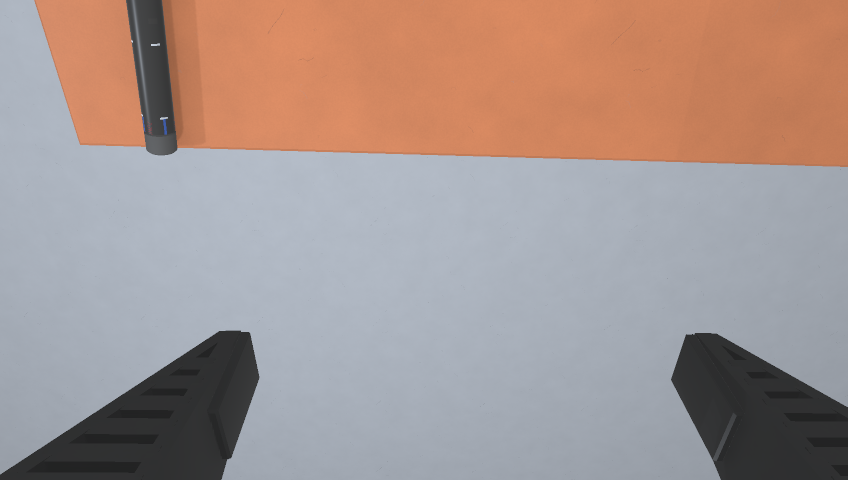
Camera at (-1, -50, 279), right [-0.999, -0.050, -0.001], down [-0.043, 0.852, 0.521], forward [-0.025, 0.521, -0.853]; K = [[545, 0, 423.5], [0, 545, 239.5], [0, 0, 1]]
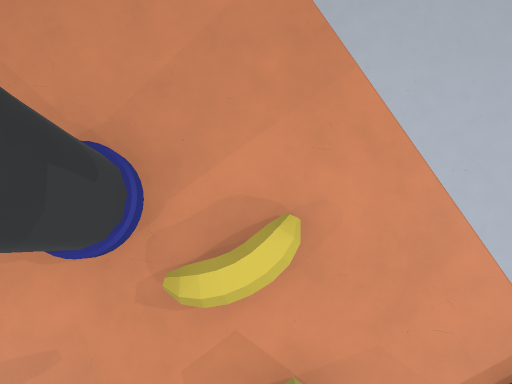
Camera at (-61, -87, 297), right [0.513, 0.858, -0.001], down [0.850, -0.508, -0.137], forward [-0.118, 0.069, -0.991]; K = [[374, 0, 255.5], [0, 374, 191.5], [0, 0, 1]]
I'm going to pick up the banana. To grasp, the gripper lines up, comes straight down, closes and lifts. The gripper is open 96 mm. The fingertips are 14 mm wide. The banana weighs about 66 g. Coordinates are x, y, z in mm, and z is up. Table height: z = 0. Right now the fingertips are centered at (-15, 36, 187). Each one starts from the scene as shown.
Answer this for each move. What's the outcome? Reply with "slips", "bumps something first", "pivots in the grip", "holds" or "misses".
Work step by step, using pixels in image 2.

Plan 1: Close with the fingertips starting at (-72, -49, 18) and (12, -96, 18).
Open fingertips: (293, 204) and (297, 338)
Their height above the table: 18 mm
Way in: clear.
The fingers overlap it by 9 mm from their tips.
They meet a corner or a slope.
That's too steep for friction to hold.
Answer: slips

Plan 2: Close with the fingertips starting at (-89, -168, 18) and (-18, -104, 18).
Open fingertips: (141, 267) and (267, 306)
Their height above the table: 18 mm
Way in: clear.
The fingers overlap it by 12 mm from their tips.
They meet a corner or a slope.
That's too steep for friction to hold.
Answer: slips
